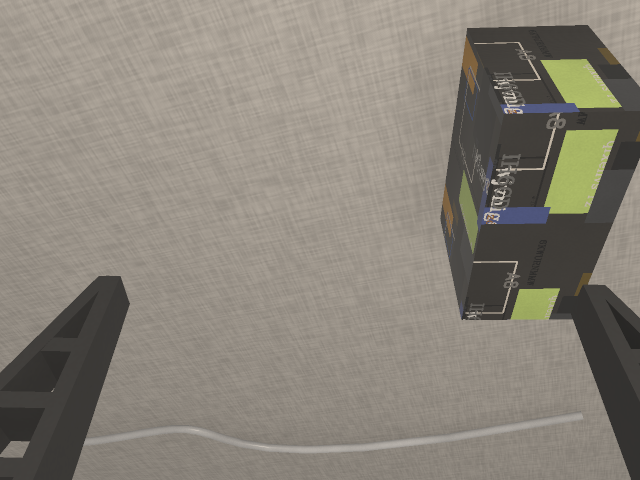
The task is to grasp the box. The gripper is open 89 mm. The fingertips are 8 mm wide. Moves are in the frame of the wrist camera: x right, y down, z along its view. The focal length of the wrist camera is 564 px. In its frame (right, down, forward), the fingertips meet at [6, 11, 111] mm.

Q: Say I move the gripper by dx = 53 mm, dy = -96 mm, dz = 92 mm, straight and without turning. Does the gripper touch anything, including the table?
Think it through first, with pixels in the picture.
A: Path of the gripper's tip: [349, 294] to [484, 2]
Height above the table: 150 mm to 16 mm
Nothing is in the way.
Answer: No.

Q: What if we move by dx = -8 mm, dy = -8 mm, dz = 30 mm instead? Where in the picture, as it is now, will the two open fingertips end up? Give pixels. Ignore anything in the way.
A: [135, 249] and [490, 255]

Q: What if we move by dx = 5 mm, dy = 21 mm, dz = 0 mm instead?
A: [150, 397] and [602, 407]

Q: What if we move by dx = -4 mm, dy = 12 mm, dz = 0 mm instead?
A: [105, 351] and [556, 360]

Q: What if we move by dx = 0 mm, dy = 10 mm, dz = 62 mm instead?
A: [194, 305] and [484, 310]

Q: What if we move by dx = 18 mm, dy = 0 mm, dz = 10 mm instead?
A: [223, 286] and [637, 293]

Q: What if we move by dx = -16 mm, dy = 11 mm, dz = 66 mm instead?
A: [145, 305] and [428, 311]

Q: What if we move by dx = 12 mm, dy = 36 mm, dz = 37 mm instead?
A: [217, 414] and [556, 421]
